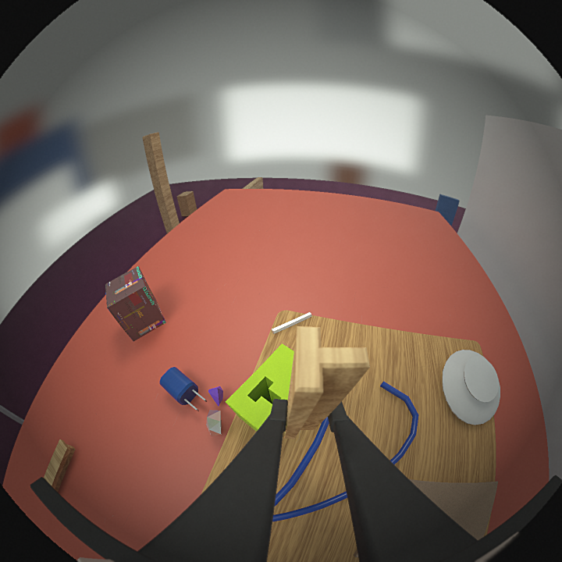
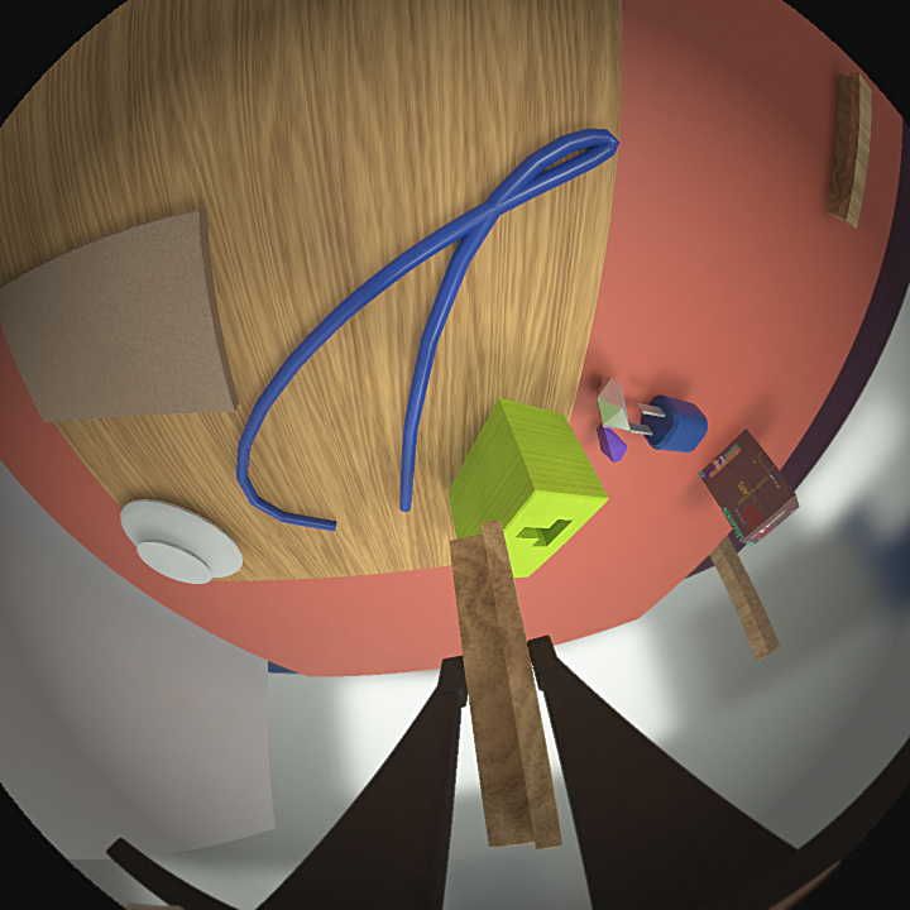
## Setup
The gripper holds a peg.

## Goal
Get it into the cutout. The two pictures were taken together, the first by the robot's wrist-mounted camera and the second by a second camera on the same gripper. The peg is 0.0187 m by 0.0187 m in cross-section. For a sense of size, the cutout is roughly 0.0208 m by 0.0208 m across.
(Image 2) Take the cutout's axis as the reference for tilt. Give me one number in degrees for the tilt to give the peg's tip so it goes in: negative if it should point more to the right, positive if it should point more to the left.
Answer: +2.4°
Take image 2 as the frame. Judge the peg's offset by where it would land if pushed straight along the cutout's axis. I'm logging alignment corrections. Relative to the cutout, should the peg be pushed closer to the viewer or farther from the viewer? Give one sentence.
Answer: It should be pushed farther from the viewer.
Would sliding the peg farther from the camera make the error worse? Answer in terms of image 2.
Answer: No
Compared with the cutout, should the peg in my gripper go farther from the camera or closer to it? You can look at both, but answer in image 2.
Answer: It should go farther from the camera.
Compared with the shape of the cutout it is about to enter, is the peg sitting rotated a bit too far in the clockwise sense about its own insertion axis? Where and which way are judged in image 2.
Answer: No
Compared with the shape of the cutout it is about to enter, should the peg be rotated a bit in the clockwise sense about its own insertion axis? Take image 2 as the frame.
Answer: Yes
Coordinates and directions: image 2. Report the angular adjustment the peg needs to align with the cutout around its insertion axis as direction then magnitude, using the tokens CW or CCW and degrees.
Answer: CW 34.3
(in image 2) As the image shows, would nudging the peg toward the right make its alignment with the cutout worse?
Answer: No
